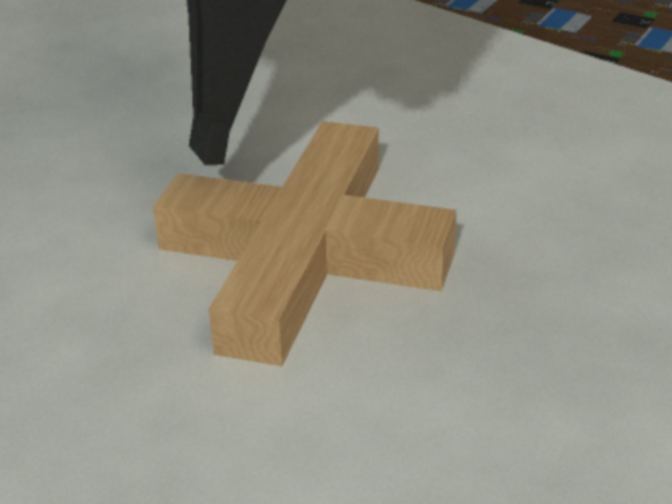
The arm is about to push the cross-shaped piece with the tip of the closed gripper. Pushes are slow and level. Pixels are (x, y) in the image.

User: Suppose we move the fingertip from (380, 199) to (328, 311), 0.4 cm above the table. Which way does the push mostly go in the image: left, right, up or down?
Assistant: down

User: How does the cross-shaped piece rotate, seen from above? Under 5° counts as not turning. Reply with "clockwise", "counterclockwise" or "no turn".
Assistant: clockwise
